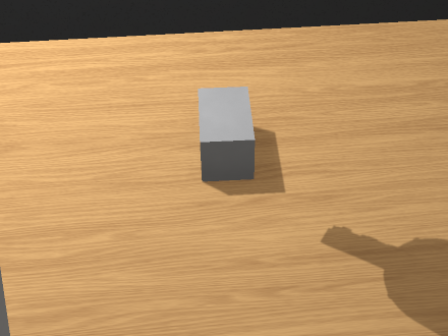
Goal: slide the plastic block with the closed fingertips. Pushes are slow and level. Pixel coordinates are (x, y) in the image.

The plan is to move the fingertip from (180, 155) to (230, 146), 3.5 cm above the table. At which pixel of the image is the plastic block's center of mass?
(225, 132)

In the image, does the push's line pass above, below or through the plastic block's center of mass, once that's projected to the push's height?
Below it

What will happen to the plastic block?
It slides, and turns counterclockwise by about 25° (seen from above).
